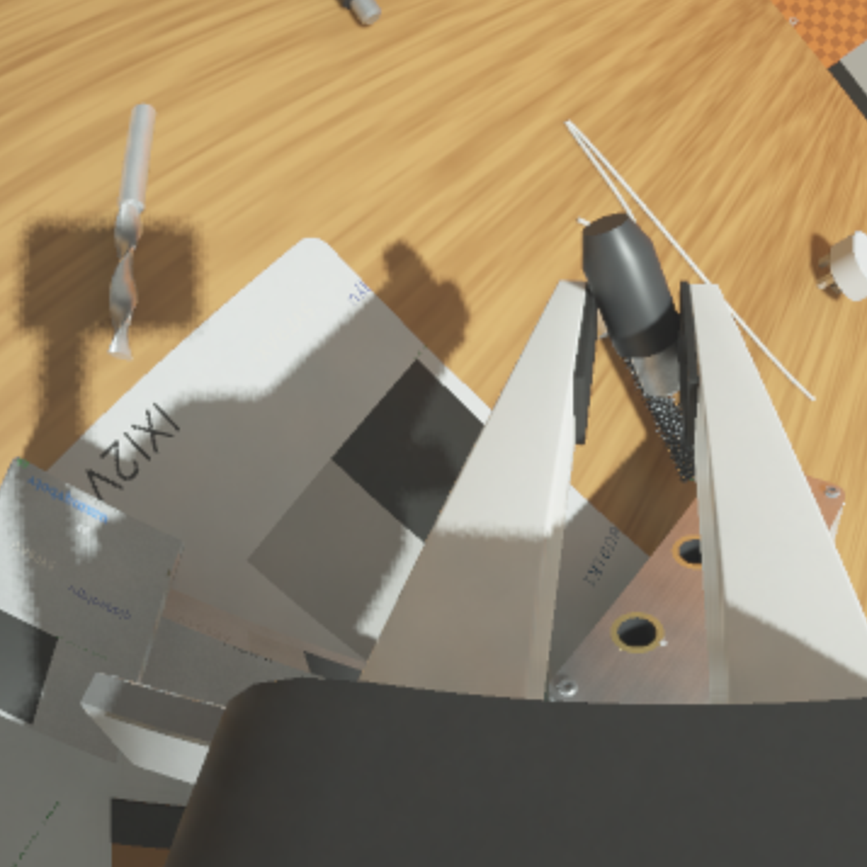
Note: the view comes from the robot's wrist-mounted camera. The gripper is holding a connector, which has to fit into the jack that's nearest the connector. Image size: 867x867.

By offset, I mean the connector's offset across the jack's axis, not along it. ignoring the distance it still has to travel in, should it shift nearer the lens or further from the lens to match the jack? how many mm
nearer the lens, 7.0 mm

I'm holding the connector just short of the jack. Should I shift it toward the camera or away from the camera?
I should shift it toward the camera.

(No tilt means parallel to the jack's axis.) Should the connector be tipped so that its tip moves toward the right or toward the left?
Its tip should move toward the left.

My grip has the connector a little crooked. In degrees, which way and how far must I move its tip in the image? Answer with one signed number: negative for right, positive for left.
20°

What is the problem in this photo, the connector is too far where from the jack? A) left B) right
B

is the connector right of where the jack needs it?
yes

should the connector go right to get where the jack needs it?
no
